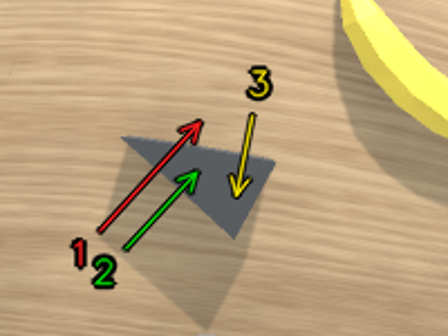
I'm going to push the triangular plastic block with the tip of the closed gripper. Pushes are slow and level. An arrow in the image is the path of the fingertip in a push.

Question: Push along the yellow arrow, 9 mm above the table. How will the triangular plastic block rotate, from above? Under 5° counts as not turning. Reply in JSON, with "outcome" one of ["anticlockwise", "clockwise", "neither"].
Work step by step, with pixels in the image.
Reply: The push goes from [252, 115] to [236, 195].
In the image, it goes mostly down.
The center of mass is at [211, 176].
The push's line passes right of the center of mass.
Pushing down, right of the center of mass, turns it clockwise.
Answer: {"outcome": "clockwise"}
